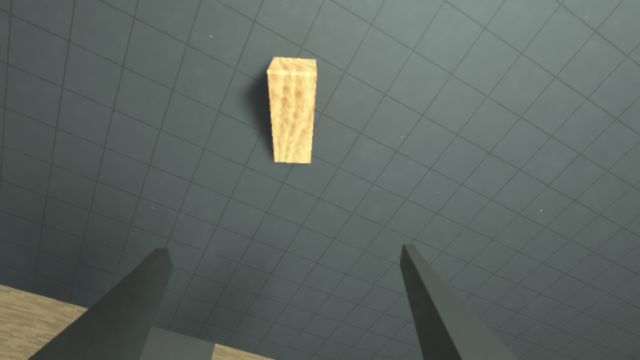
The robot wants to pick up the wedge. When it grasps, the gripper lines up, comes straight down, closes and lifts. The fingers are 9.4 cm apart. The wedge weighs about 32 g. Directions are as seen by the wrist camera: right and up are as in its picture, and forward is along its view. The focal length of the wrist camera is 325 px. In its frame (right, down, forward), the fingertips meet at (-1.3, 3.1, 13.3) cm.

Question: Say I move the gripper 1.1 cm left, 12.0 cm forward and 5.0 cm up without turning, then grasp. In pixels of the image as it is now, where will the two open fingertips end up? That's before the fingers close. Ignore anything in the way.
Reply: (227, 155) and (348, 154)

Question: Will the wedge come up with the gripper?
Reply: No.
